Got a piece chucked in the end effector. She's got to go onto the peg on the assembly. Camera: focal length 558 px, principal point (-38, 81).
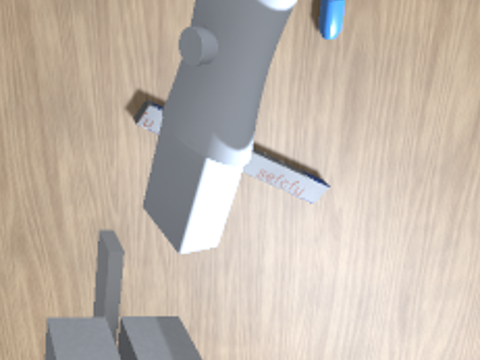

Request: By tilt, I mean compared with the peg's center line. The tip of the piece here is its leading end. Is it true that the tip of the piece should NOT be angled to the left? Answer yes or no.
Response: yes

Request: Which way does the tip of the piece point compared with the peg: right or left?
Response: Left

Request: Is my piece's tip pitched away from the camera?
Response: Yes.

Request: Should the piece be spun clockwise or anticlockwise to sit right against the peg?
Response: clockwise

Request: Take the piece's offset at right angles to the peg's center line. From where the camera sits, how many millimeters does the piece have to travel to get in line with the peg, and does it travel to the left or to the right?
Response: 11 mm, to the left
